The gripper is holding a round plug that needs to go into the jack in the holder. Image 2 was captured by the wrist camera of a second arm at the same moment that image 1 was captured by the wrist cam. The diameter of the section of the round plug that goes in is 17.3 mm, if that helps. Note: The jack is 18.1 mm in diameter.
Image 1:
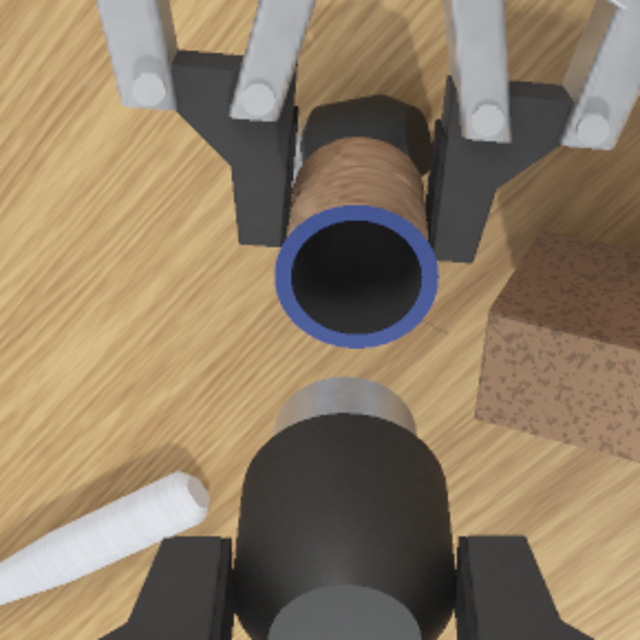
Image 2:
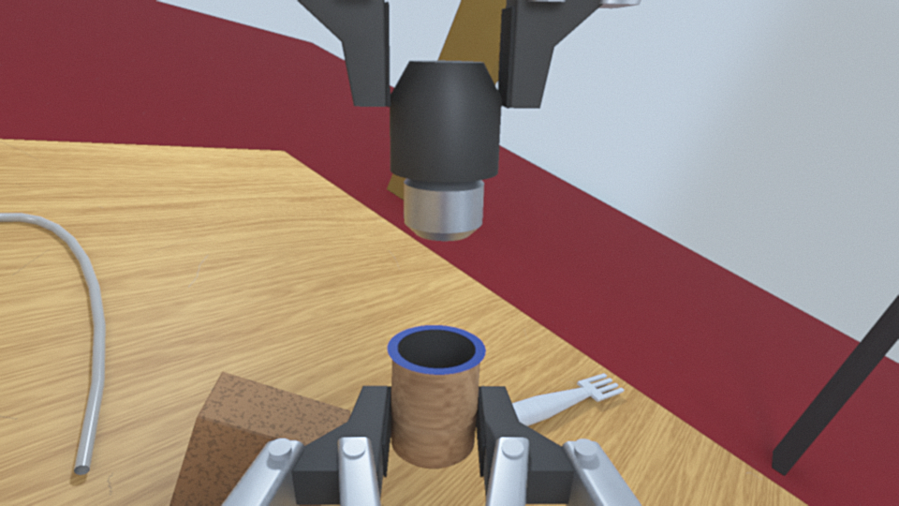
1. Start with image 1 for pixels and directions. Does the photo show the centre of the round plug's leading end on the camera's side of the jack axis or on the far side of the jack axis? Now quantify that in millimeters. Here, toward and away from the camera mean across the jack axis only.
5.7 mm to the far side
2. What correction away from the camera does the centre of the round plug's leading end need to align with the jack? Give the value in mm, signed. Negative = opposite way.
-5.7
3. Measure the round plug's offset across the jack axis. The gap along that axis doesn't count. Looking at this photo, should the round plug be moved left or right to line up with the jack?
It should be moved right.
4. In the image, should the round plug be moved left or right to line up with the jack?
Right
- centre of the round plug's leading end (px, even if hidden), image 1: (344, 423)
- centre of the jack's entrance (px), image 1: (356, 278)
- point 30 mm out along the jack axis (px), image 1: (353, 403)
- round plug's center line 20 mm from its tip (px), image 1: (344, 533)
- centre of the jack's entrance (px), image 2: (436, 347)
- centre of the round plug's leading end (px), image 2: (443, 232)
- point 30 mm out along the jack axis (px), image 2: (441, 222)
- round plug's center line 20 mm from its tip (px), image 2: (444, 142)
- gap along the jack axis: 26.0 mm
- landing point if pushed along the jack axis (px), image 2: (438, 335)
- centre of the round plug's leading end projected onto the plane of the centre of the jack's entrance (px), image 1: (348, 314)
